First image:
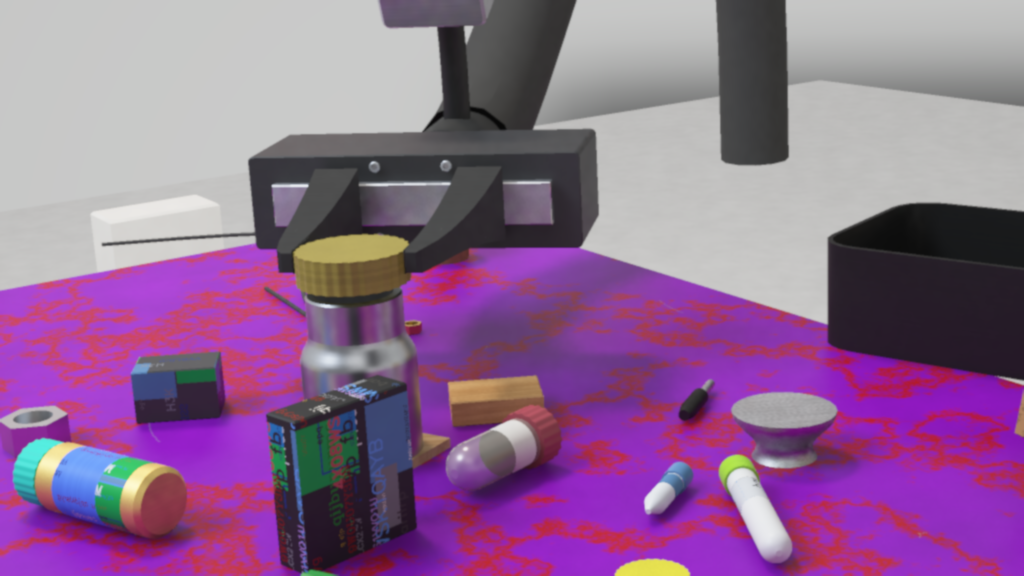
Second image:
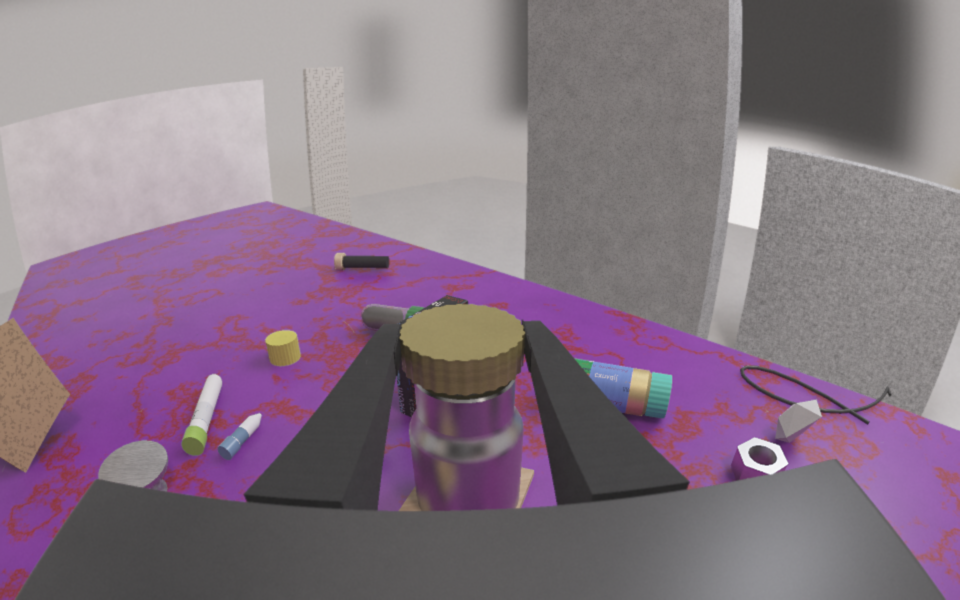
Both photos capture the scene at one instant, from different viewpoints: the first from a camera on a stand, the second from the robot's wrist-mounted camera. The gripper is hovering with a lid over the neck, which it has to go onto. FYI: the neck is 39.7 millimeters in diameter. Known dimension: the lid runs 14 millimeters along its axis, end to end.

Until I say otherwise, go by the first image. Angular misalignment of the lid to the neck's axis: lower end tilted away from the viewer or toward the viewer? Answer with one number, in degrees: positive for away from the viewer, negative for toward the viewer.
0
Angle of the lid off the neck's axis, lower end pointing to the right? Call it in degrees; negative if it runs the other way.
0
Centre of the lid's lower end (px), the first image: x=354, y=281
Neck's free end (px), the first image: x=353, y=292
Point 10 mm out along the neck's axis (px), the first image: x=351, y=268
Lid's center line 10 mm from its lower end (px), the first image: x=352, y=257
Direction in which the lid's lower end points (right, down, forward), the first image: [0.05, 0.96, 0.27]
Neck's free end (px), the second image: x=464, y=371
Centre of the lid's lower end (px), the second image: x=462, y=360
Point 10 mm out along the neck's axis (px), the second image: x=464, y=349
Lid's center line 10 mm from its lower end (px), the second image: x=462, y=337
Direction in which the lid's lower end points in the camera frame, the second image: [0.01, 0.92, 0.39]
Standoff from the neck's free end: 4.8 mm
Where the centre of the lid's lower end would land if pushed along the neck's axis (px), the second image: x=463, y=371
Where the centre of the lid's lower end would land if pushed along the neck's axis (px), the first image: x=355, y=292
